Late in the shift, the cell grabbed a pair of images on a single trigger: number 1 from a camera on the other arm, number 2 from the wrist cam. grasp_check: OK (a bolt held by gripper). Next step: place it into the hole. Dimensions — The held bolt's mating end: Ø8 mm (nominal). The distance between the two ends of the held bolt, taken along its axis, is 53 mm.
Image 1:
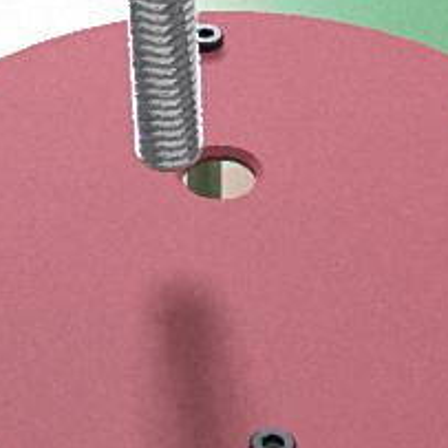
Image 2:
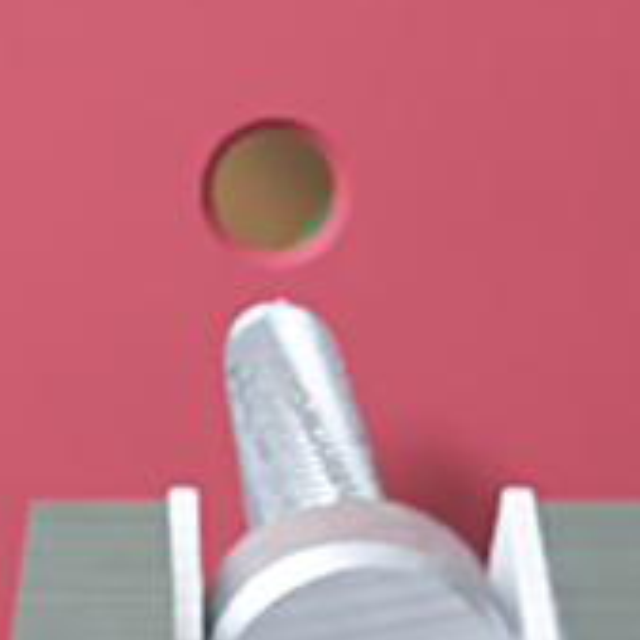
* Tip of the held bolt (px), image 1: (169, 152)
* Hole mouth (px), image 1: (219, 171)
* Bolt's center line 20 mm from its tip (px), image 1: (162, 17)
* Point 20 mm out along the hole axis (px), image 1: (221, 35)
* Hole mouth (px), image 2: (275, 193)
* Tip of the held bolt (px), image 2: (279, 355)
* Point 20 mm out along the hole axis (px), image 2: (293, 242)
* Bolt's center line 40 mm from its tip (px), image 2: (335, 589)
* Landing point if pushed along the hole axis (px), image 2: (272, 327)
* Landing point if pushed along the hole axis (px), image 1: (169, 211)
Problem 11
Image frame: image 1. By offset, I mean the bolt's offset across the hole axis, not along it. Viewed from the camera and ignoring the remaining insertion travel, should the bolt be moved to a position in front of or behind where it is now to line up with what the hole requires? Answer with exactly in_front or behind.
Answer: behind
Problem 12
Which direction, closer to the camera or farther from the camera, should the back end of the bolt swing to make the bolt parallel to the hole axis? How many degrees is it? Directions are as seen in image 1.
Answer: Farther, 4 deg
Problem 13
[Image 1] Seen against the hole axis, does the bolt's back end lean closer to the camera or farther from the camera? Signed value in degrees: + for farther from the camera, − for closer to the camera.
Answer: -4
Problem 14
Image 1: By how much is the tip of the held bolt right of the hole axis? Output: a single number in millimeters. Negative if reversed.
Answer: -6.0
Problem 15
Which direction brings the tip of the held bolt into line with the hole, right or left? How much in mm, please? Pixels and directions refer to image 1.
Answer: Right, 6.0 mm
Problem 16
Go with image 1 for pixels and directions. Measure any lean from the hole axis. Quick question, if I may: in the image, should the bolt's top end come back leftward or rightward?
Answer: It should come back 2° rightward.
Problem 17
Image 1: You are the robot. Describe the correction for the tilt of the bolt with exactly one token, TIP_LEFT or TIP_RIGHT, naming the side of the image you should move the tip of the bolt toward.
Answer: TIP_LEFT
